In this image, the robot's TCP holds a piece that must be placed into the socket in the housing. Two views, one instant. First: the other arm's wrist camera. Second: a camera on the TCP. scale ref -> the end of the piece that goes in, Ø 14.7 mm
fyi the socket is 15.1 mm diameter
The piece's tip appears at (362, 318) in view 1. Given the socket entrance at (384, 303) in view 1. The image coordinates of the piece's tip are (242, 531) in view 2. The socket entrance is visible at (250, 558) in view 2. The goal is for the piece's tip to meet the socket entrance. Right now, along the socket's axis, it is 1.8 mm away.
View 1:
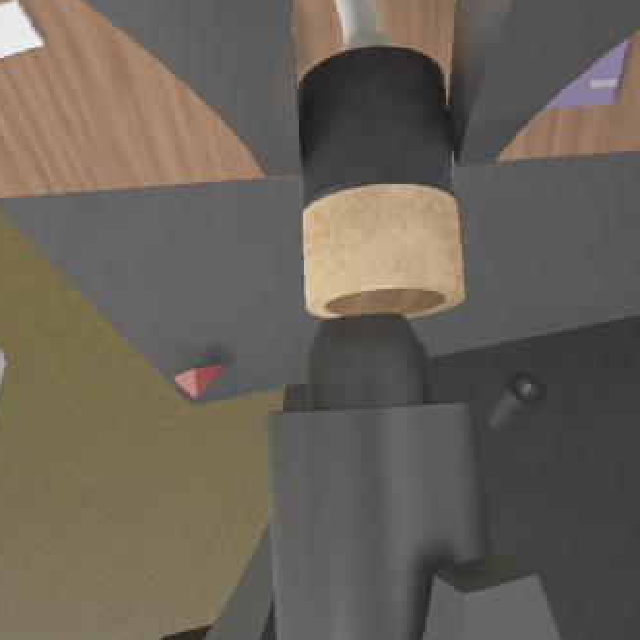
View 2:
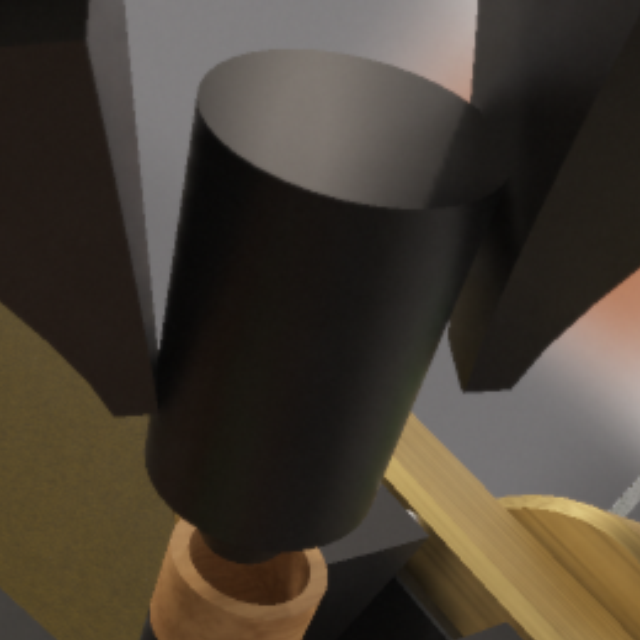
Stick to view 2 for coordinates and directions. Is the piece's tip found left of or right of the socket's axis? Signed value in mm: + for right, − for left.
-2.0
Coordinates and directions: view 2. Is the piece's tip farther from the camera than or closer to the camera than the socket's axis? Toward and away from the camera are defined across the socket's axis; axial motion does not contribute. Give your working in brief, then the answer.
View 2: tip at (242, 531), socket at (250, 558)
View 1: tip at (362, 318), socket at (384, 303)
Let g be the gap along the axis, d the offset away from view 2's camera, and s the offset to the right in view 2
s ≈ -2.0 mm
In view 2 it looks 2.6 mm out along the axis: 0.75 g + 0.66 d + 0.01 s = 2.6
In view 1 it looks 1.6 mm out along the axis: 0.97 g - 0.18 d - 0.14 s = 1.6
Solving: g = 1.7 mm, d = 2.0 mm
=> Farther
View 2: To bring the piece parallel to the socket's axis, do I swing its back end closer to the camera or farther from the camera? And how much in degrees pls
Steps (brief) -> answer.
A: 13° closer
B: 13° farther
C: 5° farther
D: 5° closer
Tip at (242, 531)
30 mm back along its center line: (301, 316)
If it were straight, that would be at (326, 308)
The difference has a component of 14.2 px closer to the camera
At about 5.02 px/mm, that's 14.2 / 5.02 = 2.8 mm
Its back end leans asin(2.8 / 30) = 5° that way, so its tip points farther from the camera
=> C
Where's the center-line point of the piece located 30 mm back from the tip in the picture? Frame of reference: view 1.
(381, 567)
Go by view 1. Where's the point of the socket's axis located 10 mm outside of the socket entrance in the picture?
(390, 383)
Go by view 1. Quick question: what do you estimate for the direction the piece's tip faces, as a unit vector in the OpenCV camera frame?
[-0.06, -0.99, 0.11]
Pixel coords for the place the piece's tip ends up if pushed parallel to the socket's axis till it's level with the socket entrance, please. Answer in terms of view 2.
(238, 542)
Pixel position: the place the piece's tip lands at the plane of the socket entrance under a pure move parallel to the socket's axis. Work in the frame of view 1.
(361, 304)
